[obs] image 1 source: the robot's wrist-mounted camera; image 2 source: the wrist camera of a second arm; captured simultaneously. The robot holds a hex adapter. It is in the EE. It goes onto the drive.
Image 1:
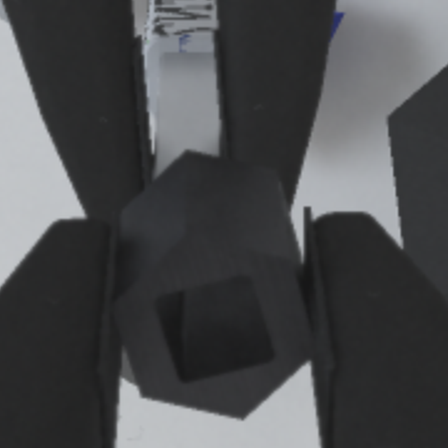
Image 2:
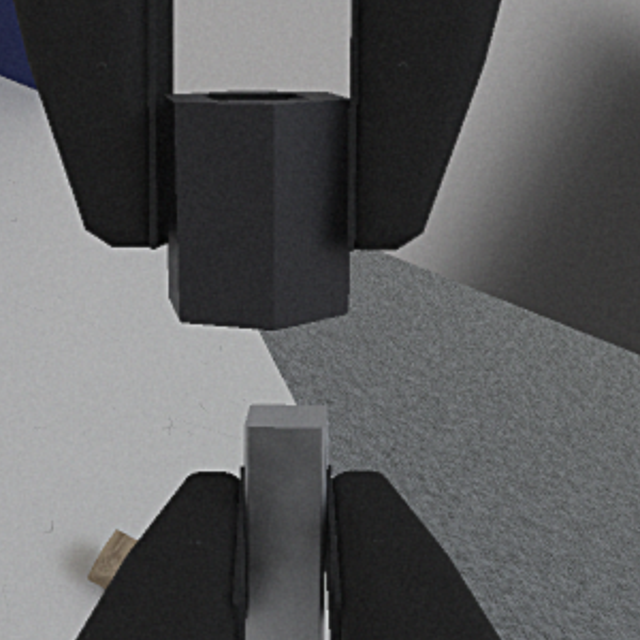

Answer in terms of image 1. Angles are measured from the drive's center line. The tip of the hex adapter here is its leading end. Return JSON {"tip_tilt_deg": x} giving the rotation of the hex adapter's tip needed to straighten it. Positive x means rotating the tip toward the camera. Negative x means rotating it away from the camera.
{"tip_tilt_deg": 3}
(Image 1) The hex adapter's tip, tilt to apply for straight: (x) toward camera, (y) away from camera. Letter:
x
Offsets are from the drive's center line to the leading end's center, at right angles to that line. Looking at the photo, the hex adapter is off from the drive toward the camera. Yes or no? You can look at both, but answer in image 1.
Yes
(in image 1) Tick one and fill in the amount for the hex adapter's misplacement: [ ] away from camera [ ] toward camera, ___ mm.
Toward camera, 9 mm
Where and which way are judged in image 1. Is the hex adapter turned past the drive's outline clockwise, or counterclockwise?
counterclockwise
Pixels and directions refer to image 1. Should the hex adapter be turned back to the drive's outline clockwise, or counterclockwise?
clockwise
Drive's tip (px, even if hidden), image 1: [188, 241]
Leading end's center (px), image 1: [211, 231]
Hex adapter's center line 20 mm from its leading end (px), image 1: [214, 316]
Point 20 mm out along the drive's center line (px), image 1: [187, 326]
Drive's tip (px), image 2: [287, 415]
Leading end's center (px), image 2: [256, 307]
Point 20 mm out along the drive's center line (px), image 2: [287, 249]
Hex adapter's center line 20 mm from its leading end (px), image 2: [255, 123]
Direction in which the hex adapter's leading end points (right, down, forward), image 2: [0.00, 0.97, 0.24]
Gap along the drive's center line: 15 mm
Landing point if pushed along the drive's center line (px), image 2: [256, 438]
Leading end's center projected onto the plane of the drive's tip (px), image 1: [210, 174]
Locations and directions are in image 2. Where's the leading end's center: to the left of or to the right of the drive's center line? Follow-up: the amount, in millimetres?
Left, 4 mm
